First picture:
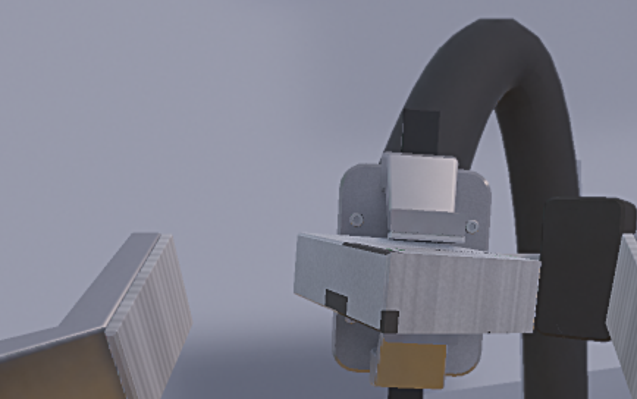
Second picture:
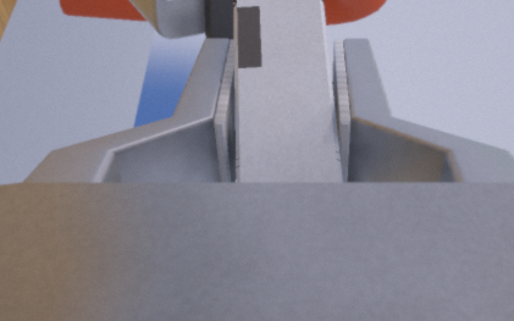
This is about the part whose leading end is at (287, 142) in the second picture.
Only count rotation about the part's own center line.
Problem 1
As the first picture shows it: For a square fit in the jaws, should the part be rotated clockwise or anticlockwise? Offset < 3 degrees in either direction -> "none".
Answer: Anticlockwise
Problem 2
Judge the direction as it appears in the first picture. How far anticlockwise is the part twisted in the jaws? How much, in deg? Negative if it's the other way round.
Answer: -4
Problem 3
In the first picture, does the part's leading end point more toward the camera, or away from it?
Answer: Toward
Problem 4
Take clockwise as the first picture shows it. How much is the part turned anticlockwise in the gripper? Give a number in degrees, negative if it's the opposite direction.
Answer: -4
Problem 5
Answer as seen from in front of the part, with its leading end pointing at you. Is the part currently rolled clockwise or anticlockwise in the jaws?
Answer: Clockwise
